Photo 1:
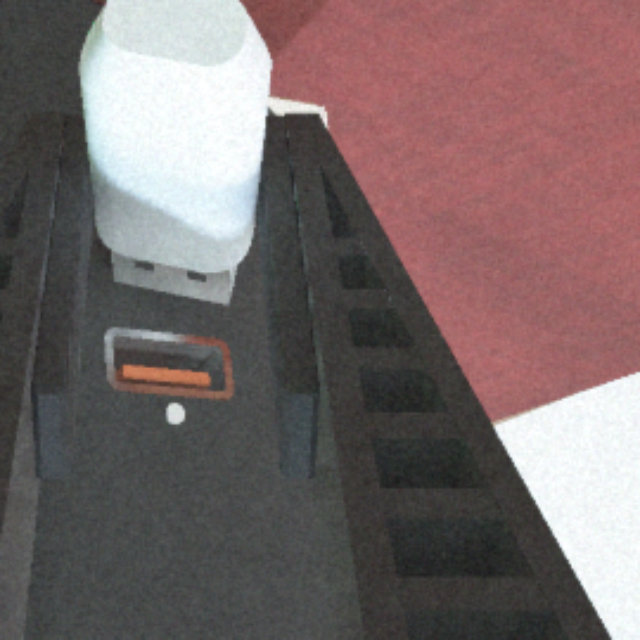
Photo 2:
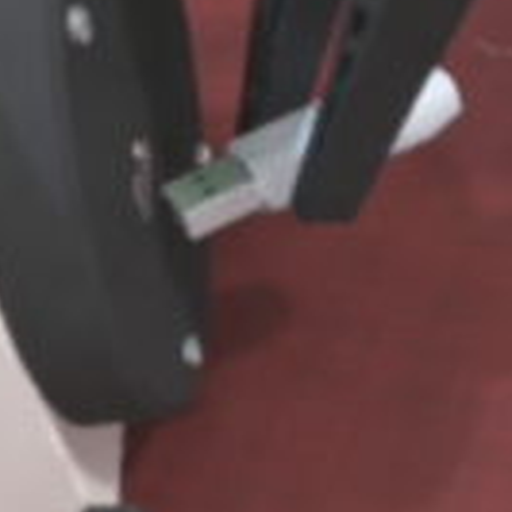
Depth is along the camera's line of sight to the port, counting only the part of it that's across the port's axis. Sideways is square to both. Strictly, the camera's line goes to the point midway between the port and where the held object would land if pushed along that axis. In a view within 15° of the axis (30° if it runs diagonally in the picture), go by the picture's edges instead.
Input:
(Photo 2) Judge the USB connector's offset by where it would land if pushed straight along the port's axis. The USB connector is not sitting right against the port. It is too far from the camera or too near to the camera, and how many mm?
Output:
Too far from the camera, by 6 mm.
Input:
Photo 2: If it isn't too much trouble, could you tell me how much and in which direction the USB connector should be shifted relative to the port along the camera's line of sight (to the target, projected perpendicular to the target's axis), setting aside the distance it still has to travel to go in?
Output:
6 mm toward the camera
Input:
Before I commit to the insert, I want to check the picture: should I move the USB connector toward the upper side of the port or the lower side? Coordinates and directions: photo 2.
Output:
Move it toward the upper side in the picture.
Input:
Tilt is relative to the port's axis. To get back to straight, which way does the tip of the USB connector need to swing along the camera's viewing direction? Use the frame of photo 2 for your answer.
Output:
Away from the camera
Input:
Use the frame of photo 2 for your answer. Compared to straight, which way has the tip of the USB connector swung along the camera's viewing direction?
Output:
Toward the camera
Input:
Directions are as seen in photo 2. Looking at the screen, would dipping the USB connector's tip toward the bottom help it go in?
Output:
No
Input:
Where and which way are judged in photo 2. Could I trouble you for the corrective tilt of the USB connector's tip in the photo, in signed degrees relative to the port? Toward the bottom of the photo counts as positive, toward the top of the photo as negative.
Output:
-18°
